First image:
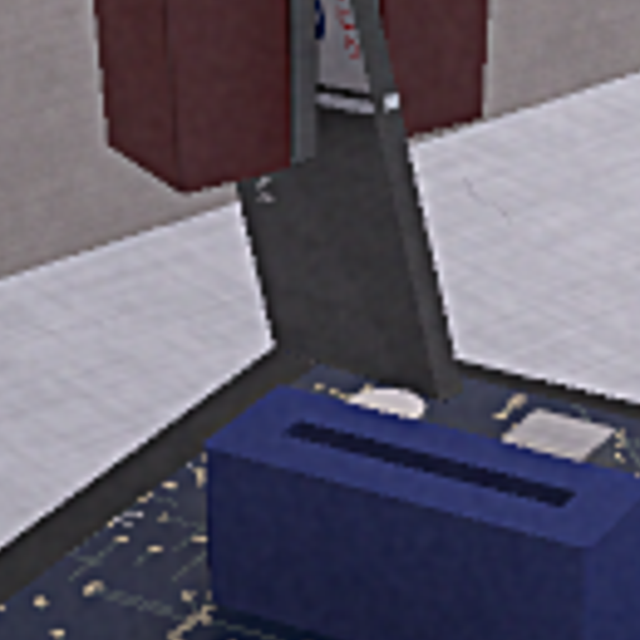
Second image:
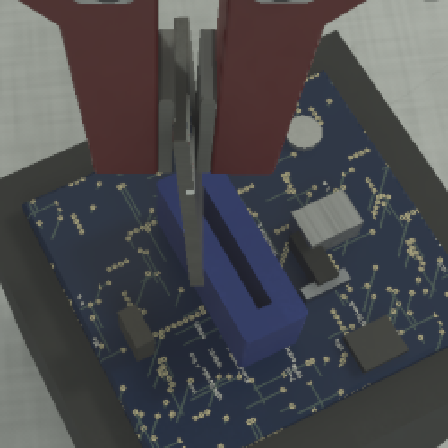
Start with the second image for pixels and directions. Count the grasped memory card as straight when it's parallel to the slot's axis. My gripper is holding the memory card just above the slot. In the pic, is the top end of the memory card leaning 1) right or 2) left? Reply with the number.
2
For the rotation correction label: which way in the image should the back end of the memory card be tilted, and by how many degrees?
Right, 7.2°
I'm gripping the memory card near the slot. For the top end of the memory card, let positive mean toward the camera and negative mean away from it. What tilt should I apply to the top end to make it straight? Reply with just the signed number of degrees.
12.2
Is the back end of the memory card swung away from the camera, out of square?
Yes
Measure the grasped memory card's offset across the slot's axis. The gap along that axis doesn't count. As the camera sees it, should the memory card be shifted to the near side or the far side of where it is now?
the far side
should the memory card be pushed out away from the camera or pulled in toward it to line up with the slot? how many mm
pushed out away from the camera, 2 mm
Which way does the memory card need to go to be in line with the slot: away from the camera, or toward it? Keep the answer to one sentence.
It needs to go away from the camera.
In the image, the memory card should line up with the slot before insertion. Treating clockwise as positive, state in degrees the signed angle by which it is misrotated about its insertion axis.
+27.1°
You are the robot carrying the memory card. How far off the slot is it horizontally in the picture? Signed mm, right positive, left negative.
-6 mm
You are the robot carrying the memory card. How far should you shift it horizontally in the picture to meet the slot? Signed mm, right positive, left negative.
+6 mm
